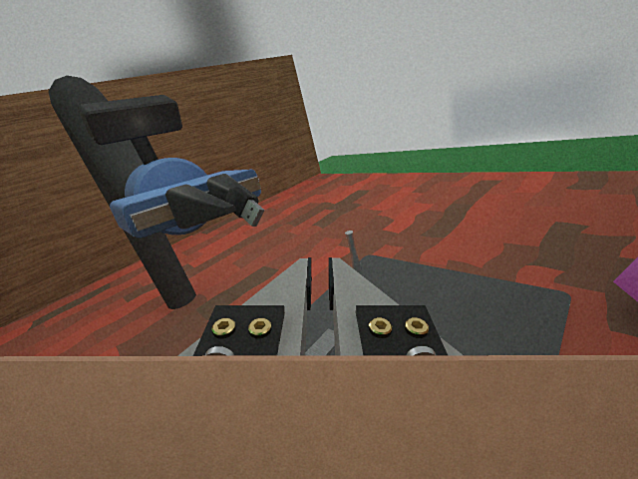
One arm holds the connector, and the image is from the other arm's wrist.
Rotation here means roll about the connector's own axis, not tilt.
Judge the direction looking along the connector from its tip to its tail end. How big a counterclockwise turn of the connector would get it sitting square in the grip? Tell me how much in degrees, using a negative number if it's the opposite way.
29
